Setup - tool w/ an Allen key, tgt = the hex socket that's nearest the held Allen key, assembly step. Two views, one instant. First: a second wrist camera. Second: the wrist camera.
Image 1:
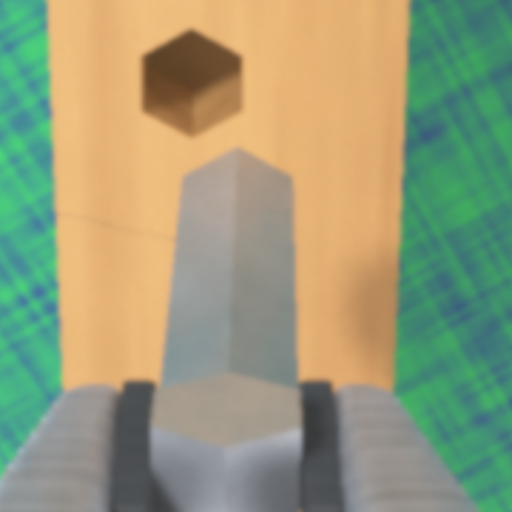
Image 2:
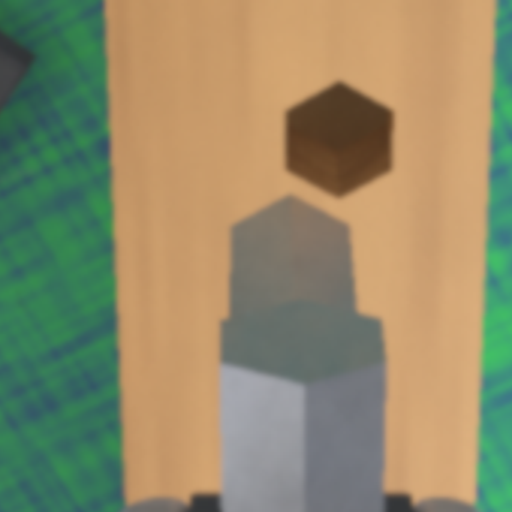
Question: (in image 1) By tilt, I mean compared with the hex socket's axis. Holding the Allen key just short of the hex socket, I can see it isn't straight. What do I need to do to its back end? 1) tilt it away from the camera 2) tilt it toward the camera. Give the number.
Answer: 1

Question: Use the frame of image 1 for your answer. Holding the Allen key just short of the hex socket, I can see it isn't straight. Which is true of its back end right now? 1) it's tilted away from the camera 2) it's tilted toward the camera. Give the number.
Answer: 2

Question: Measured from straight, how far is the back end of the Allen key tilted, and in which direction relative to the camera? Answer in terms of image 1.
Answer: 2°, toward the camera

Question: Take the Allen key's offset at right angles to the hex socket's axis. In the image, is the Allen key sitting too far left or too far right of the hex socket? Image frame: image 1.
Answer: Right

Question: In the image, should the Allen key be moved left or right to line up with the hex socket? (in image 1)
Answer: Left
